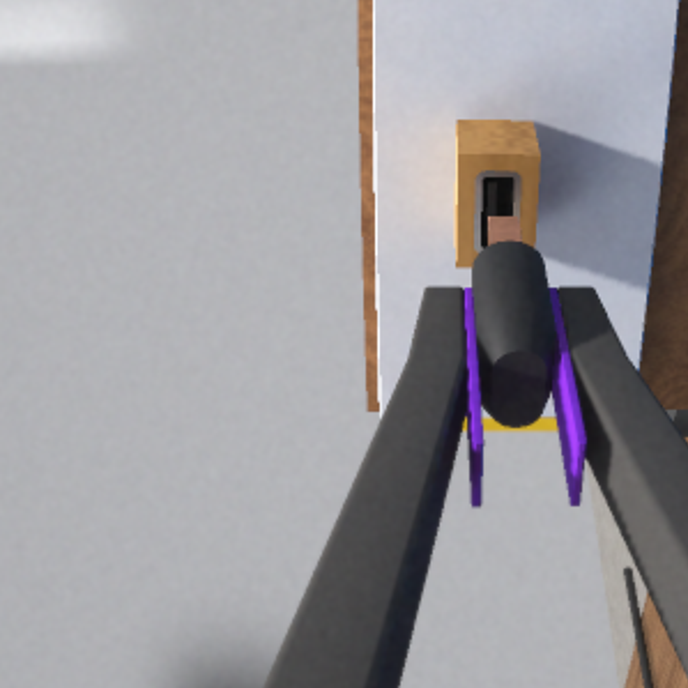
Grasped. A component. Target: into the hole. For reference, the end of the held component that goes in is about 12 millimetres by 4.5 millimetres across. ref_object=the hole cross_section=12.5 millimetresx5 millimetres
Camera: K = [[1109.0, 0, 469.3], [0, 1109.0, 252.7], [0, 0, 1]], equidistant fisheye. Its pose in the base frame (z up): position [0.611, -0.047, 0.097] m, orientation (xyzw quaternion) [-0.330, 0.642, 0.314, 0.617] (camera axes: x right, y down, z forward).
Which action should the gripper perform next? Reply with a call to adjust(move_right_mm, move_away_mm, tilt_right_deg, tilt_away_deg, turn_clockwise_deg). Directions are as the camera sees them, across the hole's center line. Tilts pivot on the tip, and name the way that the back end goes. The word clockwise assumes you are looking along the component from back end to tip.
adjust(0.0, 0.0, 0, -1, 0)

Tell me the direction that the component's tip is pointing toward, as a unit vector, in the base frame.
[0.91, 0.41, 0.00]

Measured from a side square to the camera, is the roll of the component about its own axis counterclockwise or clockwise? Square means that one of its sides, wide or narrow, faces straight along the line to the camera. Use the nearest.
clockwise

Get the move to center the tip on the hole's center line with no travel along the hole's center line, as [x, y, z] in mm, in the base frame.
[0.0, 0.0, 0.0]

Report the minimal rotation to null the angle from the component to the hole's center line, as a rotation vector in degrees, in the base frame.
[0, 0, 1]

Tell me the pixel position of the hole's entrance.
(497, 213)

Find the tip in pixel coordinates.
(502, 251)

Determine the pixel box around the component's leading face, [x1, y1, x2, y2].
[485, 215, 519, 285]

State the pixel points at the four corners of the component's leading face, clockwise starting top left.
(488, 215), (519, 215), (515, 285), (485, 285)

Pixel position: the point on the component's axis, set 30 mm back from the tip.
(515, 371)

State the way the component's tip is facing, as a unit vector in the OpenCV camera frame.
[-0.03, -0.50, 0.86]

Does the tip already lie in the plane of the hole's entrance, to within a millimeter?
no

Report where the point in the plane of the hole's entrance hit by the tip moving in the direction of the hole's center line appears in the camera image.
(497, 213)

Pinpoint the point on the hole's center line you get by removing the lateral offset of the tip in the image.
(502, 251)

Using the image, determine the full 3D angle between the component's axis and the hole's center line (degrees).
1°
